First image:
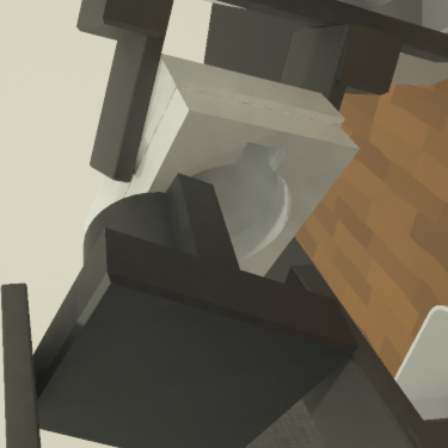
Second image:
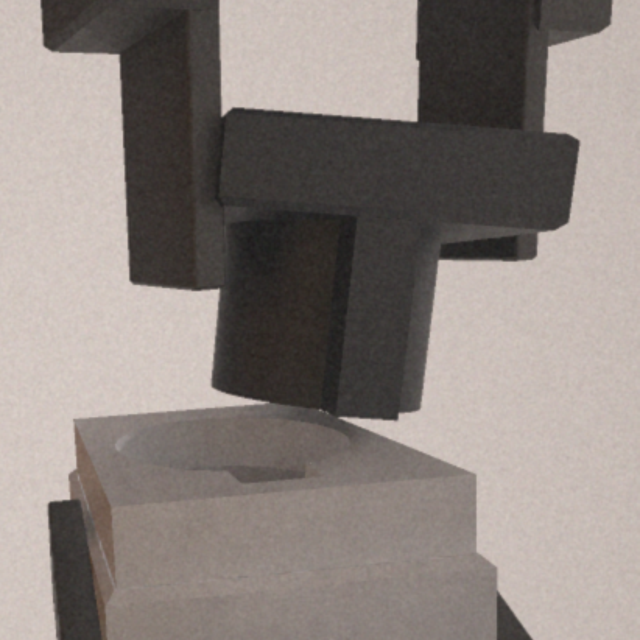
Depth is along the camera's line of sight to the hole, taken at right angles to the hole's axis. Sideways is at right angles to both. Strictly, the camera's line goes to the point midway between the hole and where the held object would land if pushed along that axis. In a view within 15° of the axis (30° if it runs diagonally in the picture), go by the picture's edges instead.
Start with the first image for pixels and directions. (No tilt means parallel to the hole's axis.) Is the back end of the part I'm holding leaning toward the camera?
Yes.

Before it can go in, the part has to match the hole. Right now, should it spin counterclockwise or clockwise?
counterclockwise

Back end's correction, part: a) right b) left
a

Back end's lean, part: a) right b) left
b

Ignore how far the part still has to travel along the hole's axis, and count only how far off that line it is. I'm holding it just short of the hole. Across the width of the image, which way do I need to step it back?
To the right.
